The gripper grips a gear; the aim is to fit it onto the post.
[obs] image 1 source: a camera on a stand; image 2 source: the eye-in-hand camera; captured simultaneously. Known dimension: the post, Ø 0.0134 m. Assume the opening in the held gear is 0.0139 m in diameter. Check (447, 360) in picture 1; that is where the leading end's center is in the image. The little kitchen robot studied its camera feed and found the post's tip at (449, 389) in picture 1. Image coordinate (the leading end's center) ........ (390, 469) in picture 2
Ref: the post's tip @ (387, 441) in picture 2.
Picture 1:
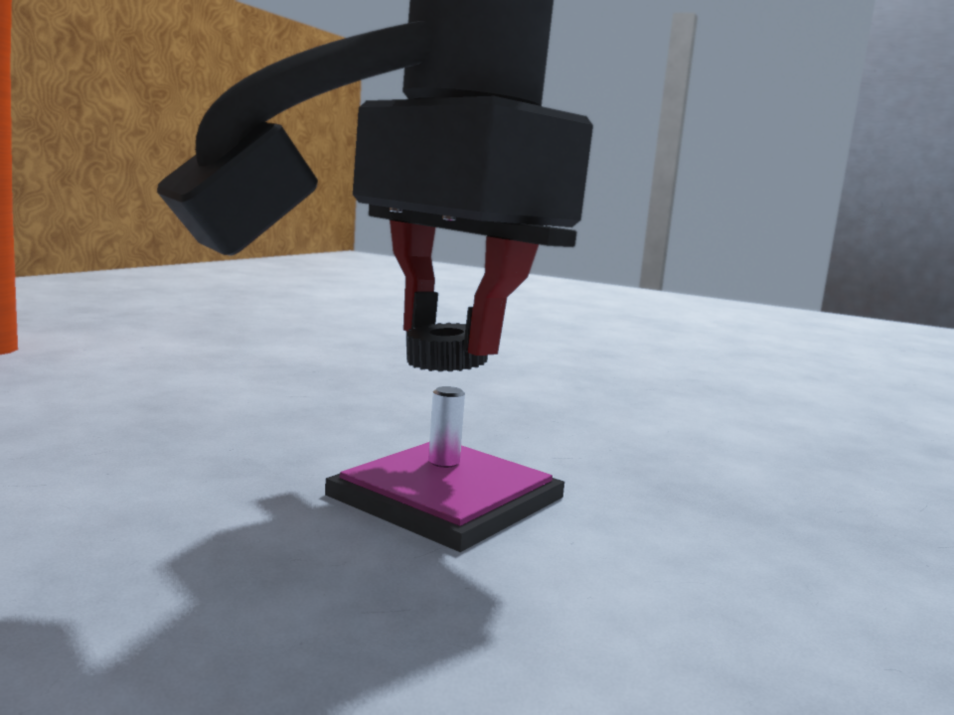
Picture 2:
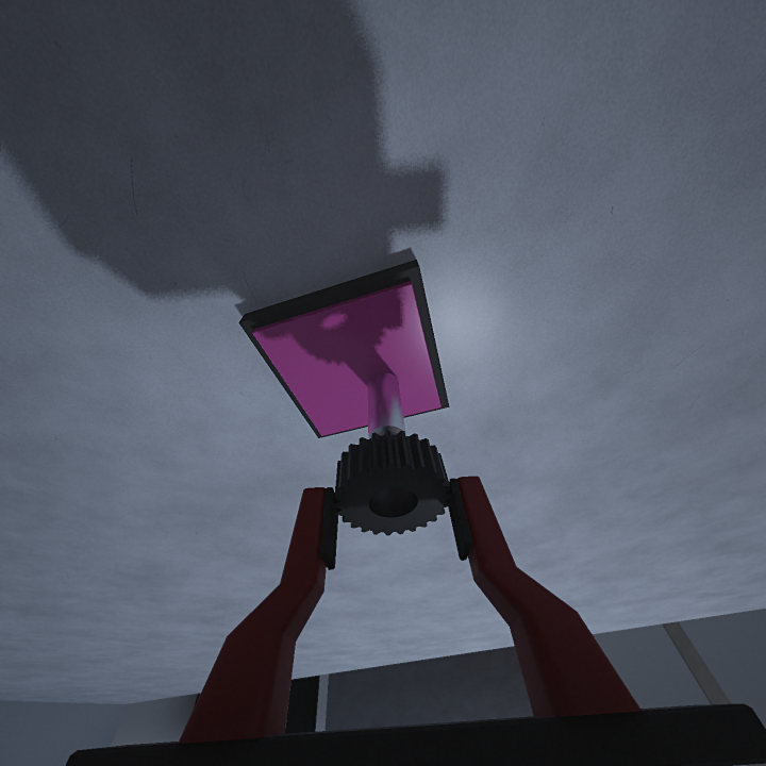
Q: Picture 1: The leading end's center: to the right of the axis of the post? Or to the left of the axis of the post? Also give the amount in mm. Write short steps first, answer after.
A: Leading end at (447, 360), post at (449, 389)
Gap along the axis ≈ 12.7 mm
Pushed straight on, it lands at (445, 390)
Its miss has a component of 3.9 px to the left
Scale that way ≈ 2.43 px/mm
Offset = 3.9 / 2.43 = 1.6 mm
Answer: left, 1.6 mm
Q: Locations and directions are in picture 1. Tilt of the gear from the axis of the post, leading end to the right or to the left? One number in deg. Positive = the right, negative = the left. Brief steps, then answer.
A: Leading end at (447, 360)
10 mm back along its center line: (446, 336)
If it were straight, that would be at (449, 336)
The difference has a component of 2.2 px to the left
At about 2.48 px/mm, that's 2.2 / 2.48 = 0.9 mm
Its back end leans asin(0.9 / 10) = 5° that way, so its leading end points to the right
Answer: 5
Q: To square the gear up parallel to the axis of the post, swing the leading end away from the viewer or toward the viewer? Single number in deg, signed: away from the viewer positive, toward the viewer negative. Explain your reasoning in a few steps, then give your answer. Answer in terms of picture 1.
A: If it were straight, the gear would be seen about 77° from end-on
It's seen about 74° from end-on
Its back end leans 77 - 74 = 3° toward the viewer, so its leading end points away from the viewer
Answer: -3
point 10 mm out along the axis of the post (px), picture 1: (451, 366)
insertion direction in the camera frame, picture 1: [-0.08, 0.97, 0.22]
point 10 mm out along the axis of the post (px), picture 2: (389, 465)
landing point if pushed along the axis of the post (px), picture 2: (387, 437)
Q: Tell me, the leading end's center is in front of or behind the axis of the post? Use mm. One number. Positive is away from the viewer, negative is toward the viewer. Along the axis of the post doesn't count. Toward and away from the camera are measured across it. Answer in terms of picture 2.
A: -2.0
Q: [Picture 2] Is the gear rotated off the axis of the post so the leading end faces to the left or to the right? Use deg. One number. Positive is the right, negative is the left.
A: -1
